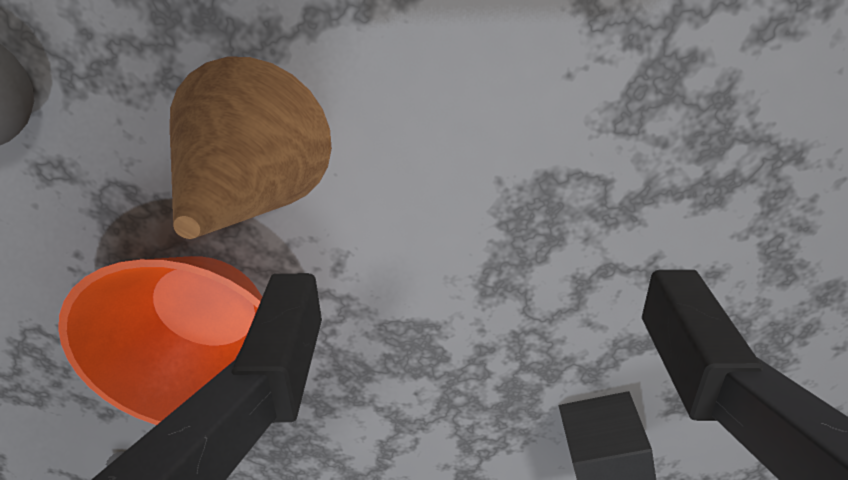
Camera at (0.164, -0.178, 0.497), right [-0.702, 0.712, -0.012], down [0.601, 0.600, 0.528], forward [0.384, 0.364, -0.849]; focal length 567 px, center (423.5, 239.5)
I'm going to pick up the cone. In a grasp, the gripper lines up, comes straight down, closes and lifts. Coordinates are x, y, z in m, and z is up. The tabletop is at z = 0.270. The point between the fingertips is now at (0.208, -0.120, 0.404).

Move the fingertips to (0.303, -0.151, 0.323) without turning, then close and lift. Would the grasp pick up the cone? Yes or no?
No
